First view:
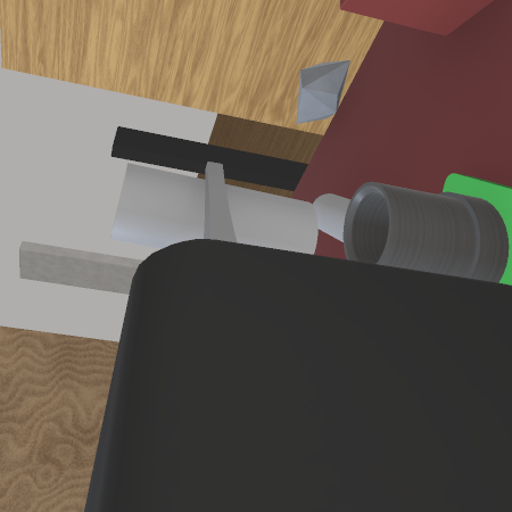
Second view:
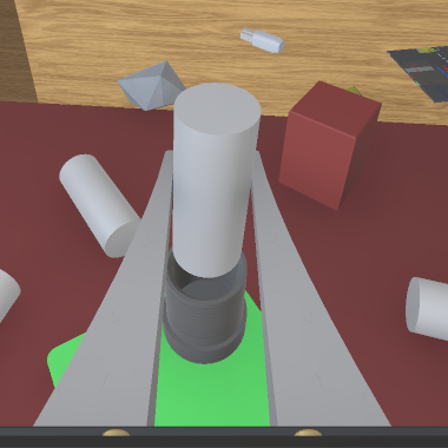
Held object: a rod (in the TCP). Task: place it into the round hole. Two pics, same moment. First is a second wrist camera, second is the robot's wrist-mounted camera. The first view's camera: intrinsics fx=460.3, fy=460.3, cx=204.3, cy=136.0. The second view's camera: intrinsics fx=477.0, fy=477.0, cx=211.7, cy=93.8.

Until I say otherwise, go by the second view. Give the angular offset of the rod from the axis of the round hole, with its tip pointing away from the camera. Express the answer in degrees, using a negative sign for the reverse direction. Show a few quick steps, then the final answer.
Tip at (207, 247)
50 mm back along its center line: (214, 148)
If it were straight, that would be at (209, 149)
The difference has a component of 0.5 px further from the camera
At about 2.09 px/mm, that's 0.5 / 2.09 = 0.2 mm
Its rear end leans asin(0.2 / 50) = 0° that way
=> 0
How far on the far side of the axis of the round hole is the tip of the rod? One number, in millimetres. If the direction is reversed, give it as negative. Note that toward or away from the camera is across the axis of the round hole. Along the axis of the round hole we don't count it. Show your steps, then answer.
The second view: tip at (207, 247), round hole at (205, 265)
The first view: tip at (301, 237), round hole at (365, 227)
Let g be the gap along the axis, d the offset away from the second view's camera, and s the offset to the right in the second view
s ≈ 0.5 mm
In the second view it looks 6.6 mm out along the axis: 0.57 g + 0.82 d = 6.6
In the first view it looks 20.8 mm out along the axis: 0.88 g + 0.35 d - 0.32 s = 20.8
Solving: g = 28.5 mm, d = -11.8 mm
=> -11.8
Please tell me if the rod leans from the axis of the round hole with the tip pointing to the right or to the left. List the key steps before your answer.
Tip at (207, 247)
50 mm back along its center line: (214, 148)
If it were straight, that would be at (209, 149)
The difference has a component of 5.0 px to the right
At about 3.11 px/mm, that's 5.0 / 3.11 = 1.6 mm
Its rear end leans asin(1.6 / 50) = 2° that way, so its tip points to the left
=> left
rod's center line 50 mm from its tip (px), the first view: (167, 210)
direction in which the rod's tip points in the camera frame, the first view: [0.96, 0.22, 0.15]
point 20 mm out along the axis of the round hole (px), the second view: (206, 236)
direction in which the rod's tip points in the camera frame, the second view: [-0.05, 0.82, 0.57]
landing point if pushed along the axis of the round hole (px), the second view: (206, 290)
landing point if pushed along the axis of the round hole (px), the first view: (374, 250)
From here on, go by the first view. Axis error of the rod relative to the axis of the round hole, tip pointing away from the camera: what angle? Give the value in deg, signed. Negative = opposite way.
1
